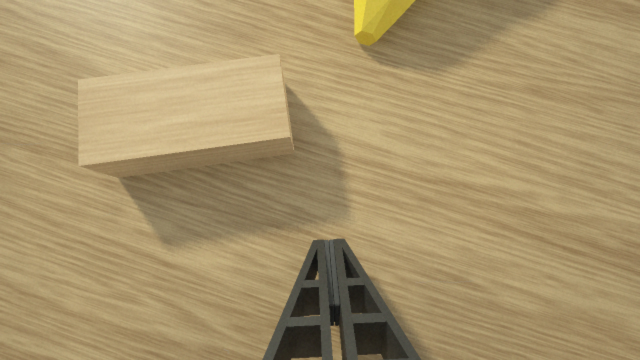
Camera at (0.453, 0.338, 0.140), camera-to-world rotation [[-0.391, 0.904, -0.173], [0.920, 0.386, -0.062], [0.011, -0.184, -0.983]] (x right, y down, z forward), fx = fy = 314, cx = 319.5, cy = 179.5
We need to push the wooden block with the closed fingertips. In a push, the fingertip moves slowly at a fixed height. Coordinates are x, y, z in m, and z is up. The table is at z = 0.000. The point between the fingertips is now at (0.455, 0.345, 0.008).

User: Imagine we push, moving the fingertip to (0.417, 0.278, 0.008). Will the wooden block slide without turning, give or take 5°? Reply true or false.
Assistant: false
